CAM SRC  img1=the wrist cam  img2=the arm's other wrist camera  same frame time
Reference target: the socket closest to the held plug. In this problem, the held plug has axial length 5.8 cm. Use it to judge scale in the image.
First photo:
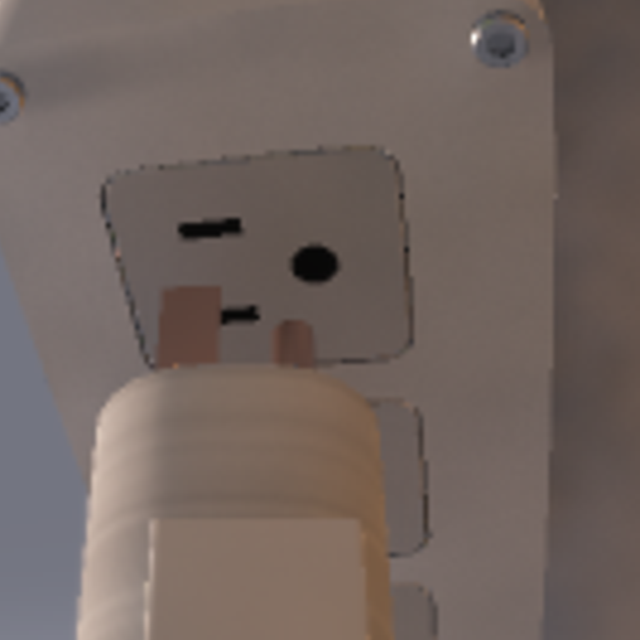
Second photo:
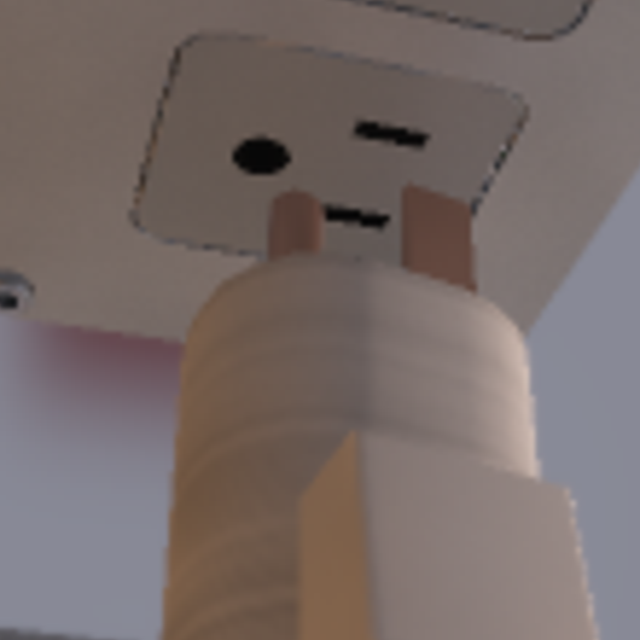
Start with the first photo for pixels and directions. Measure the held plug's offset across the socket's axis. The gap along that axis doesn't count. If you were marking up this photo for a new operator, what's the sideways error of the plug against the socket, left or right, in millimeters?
Left, 2 mm
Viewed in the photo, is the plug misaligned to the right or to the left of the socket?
Left
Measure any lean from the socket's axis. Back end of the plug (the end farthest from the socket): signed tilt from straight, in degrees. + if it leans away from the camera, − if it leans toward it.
4.8°
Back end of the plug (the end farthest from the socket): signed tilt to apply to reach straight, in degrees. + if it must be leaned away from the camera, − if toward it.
-4.8°
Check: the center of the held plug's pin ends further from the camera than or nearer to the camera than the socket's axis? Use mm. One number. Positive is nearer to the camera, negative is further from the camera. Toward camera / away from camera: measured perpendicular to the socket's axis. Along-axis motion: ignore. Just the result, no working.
-3
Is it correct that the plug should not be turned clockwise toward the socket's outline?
Yes
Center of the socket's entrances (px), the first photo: (263, 269)
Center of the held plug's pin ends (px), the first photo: (239, 331)
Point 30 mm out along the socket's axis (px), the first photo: (252, 457)
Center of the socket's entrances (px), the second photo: (320, 167)
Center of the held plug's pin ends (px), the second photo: (354, 223)
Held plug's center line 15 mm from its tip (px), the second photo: (355, 347)
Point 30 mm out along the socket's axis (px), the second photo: (317, 432)
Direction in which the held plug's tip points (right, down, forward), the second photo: [0.00, -0.84, 0.55]
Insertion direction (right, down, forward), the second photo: [0.00, -0.88, 0.47]
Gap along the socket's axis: 8 mm
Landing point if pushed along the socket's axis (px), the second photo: (353, 158)
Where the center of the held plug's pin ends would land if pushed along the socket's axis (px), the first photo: (243, 286)
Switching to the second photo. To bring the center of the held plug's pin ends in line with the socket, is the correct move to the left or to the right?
Left
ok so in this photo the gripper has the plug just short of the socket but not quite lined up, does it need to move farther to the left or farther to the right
farther to the left
